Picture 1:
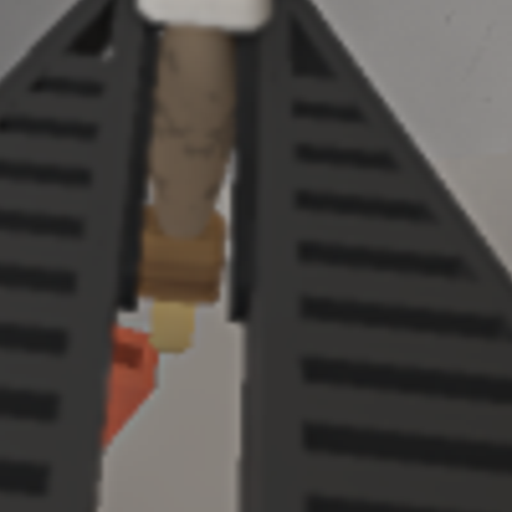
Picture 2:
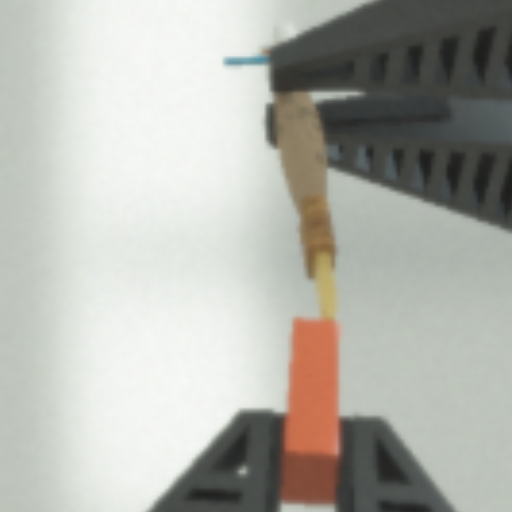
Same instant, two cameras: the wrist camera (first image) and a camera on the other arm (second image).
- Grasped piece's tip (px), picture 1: (169, 349)
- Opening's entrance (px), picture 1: (121, 352)
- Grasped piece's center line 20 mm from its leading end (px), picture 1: (182, 218)
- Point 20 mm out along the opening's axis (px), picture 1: (184, 270)
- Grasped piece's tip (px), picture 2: (331, 321)
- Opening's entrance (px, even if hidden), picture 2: (314, 342)
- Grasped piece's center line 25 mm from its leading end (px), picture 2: (307, 185)
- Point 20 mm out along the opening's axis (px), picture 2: (317, 253)
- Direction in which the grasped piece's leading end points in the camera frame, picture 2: [0.10, 0.75, -0.65]
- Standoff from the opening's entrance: 8.1 mm
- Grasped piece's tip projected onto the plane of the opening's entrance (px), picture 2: (330, 360)
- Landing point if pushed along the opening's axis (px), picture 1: (144, 380)
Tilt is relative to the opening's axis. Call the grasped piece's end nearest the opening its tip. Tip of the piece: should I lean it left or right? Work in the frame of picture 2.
Left.
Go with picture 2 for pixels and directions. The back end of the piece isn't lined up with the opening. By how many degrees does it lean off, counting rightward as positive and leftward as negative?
-9.2°
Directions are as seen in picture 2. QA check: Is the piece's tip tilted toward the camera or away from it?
The tip is tilted 16.7° away from the camera.
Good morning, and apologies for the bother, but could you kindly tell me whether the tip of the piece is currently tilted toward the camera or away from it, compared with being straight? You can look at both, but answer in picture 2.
Away
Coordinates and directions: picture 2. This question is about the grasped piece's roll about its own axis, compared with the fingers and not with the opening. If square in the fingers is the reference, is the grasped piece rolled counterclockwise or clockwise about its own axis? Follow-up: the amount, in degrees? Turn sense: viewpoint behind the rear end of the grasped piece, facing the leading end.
Can't tell exactly from this view: probably between 22.0° clockwise and 8.0° counterclockwise. A closer look or another angle would help.
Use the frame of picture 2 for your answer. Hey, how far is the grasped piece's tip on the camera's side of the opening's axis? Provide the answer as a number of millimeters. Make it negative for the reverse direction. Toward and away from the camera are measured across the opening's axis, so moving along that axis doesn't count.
-2.9
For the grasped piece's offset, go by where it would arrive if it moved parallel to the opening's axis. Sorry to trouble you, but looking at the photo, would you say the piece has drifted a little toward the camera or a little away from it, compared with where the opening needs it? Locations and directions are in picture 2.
away
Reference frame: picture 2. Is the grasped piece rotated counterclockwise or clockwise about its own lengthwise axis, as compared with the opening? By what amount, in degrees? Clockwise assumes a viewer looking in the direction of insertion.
Hard to tell from this view: somewhere between 12.0° clockwise and 19.0° counterclockwise. A closer look or another angle would help.
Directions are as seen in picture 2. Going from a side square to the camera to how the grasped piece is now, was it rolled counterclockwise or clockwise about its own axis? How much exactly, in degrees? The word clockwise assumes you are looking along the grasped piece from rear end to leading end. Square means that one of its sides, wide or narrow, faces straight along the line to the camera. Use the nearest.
Hard to tell from this view: probably between 15.0° clockwise and 20.0° counterclockwise. I'd look again from closer, or from another side.
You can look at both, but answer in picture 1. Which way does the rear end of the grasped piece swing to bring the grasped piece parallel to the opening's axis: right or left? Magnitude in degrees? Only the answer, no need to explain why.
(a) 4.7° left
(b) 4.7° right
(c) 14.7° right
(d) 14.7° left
c
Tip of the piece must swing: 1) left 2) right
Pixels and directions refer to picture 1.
1
